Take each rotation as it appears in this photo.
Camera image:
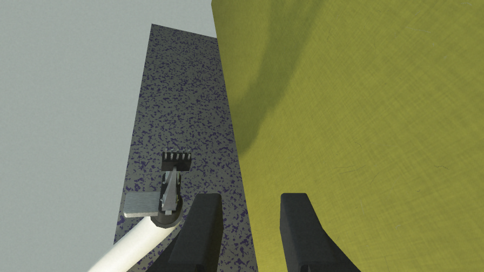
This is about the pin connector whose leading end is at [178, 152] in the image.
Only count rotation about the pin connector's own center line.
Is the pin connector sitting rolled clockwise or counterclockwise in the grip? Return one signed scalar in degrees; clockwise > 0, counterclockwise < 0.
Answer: -4
